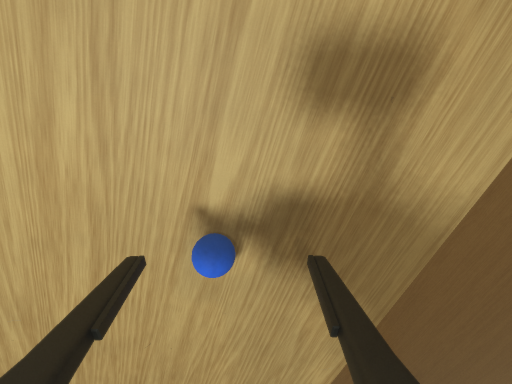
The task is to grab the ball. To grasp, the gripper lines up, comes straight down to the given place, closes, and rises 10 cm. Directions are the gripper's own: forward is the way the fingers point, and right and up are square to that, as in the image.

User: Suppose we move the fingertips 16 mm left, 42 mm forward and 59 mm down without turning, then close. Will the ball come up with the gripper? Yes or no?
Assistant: No

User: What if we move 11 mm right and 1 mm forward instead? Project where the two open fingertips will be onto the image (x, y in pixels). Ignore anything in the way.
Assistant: [172, 258] and [330, 257]

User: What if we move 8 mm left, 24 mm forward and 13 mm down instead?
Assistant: [153, 247] and [281, 247]

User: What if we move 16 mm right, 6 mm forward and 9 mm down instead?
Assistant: [187, 265] and [334, 264]

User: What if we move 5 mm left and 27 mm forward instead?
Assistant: [157, 226] and [287, 226]
